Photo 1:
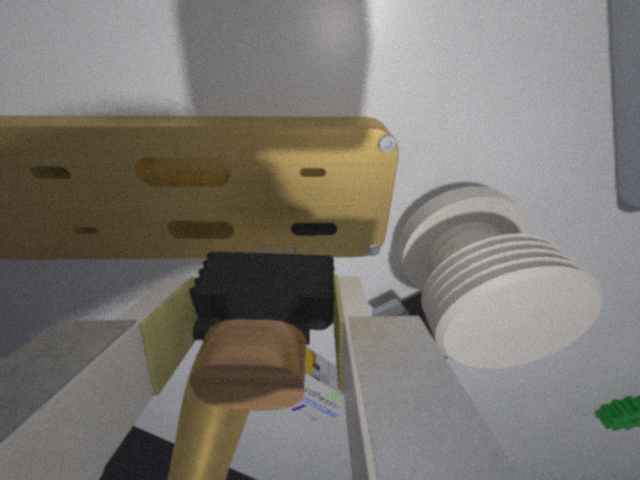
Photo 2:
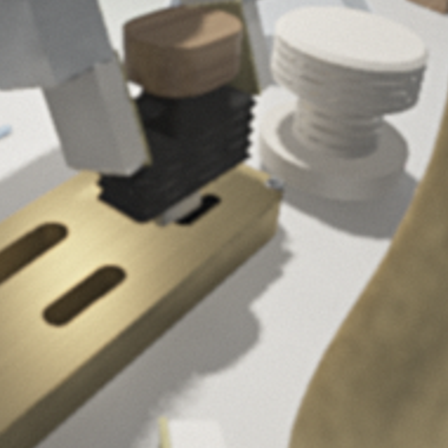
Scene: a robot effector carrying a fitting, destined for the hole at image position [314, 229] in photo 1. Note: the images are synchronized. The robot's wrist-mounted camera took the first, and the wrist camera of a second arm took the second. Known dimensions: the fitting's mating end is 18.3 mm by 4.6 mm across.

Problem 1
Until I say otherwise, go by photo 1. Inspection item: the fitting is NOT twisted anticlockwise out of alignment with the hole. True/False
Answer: True

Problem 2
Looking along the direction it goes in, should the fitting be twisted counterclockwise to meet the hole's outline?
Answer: Yes.

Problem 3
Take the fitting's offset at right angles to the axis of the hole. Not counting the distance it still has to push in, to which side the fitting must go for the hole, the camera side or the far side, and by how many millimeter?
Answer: To the camera side, 6.3 mm.

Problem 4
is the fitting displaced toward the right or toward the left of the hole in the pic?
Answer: toward the left

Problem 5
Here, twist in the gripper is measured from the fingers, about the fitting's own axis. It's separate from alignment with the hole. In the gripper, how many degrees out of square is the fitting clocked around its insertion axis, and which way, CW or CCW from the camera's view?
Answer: 3° CW
